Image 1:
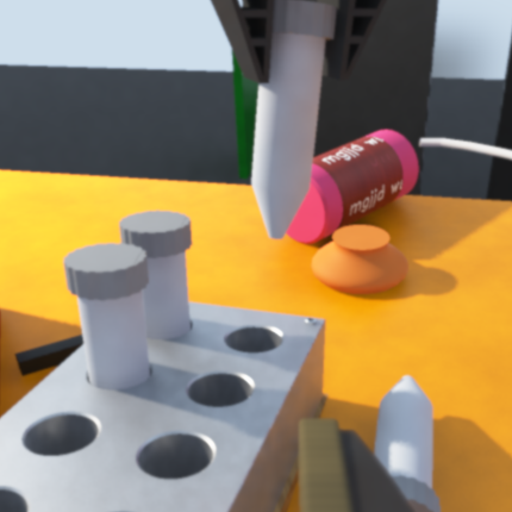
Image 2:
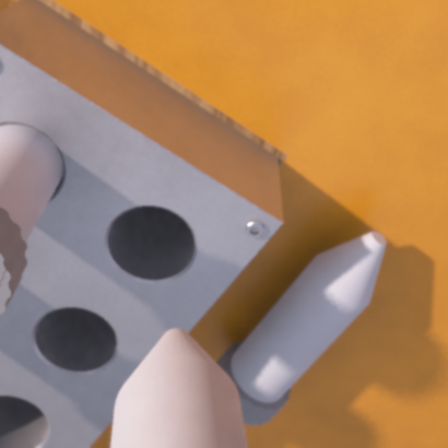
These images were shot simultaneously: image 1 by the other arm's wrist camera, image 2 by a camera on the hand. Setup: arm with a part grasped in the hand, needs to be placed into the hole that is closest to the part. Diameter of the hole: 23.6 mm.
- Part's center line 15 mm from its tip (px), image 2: [177, 389]
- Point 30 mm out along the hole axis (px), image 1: [252, 271]
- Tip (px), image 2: [176, 339]
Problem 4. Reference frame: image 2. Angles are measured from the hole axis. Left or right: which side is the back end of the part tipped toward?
Right
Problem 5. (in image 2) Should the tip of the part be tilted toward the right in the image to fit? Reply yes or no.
yes
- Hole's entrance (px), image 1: [253, 338]
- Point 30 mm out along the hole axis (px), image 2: [132, 320]
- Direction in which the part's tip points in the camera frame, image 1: [-0.09, 0.93, 0.37]
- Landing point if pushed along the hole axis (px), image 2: [192, 232]
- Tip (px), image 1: [276, 237]
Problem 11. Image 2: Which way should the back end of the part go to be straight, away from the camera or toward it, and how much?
Away from the camera, 6 degrees.
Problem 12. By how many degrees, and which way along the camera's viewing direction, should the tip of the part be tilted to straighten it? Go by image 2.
6° toward the camera
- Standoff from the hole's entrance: 41.2 mm
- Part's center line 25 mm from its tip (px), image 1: [281, 173]
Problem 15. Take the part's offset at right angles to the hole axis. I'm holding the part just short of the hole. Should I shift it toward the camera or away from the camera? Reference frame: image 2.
I should shift it away from the camera.
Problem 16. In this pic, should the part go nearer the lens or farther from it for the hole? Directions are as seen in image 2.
Farther
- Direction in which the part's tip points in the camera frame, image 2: [-0.12, -0.31, 0.94]
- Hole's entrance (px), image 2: [151, 245]
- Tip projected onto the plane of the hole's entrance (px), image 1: [275, 329]
